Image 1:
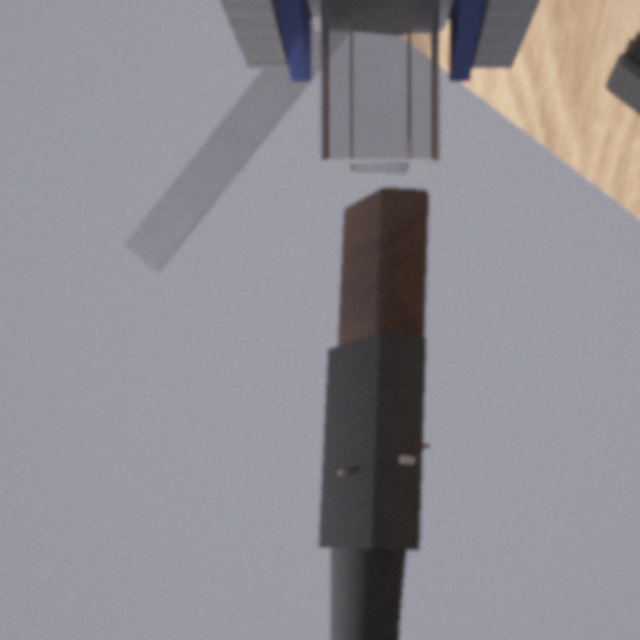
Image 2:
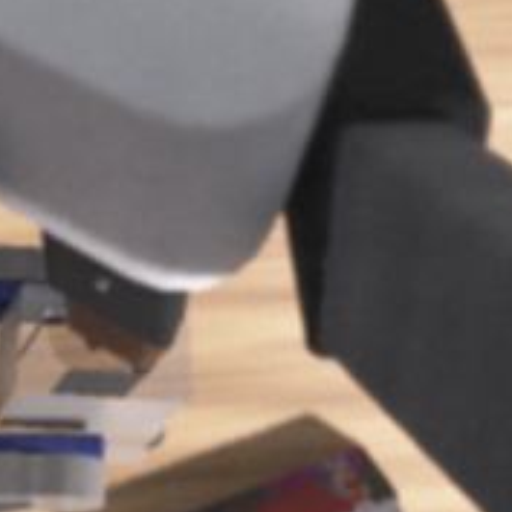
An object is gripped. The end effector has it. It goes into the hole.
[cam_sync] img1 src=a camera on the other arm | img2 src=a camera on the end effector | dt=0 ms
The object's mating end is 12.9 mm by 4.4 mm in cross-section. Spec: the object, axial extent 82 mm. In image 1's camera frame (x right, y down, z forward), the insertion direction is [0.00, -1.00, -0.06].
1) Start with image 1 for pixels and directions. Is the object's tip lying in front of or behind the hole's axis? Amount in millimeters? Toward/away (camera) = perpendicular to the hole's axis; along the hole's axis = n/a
0.0 mm

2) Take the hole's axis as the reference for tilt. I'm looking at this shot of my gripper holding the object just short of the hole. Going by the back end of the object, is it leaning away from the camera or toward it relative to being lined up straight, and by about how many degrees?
Toward the camera, 13.9°

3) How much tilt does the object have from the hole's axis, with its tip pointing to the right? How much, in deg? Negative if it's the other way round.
2.2

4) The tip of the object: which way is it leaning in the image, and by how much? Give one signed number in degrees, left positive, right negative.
-2.2°

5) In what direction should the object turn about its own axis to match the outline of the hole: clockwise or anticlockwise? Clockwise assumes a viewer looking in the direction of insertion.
Anticlockwise

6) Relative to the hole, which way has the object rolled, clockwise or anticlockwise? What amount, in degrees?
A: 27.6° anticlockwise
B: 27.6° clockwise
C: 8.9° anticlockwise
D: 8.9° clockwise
B

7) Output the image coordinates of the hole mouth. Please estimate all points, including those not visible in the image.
(380, 168)

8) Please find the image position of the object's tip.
(381, 201)

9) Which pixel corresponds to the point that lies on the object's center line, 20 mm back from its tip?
(373, 394)

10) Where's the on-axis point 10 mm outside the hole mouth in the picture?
(380, 266)

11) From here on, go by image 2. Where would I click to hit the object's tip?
(113, 332)

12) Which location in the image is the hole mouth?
(106, 341)

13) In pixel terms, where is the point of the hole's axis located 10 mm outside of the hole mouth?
(129, 314)

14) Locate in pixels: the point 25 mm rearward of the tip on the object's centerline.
(115, 263)

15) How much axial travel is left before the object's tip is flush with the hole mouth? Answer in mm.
3.4 mm

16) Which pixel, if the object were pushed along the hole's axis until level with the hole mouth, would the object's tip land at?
(106, 340)

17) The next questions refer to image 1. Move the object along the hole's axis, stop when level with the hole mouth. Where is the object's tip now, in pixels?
(381, 168)

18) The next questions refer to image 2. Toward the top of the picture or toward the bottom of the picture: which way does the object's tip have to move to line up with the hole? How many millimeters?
Down, 0.1 mm
